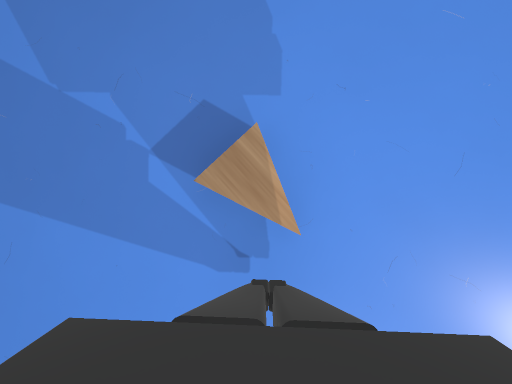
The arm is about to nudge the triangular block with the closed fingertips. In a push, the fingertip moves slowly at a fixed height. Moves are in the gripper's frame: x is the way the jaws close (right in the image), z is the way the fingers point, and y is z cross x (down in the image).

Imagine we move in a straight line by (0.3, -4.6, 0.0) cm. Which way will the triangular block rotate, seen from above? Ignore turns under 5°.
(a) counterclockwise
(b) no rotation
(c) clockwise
a

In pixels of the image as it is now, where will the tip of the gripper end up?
(276, 205)

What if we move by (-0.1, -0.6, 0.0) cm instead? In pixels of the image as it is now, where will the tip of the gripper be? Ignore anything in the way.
(266, 278)
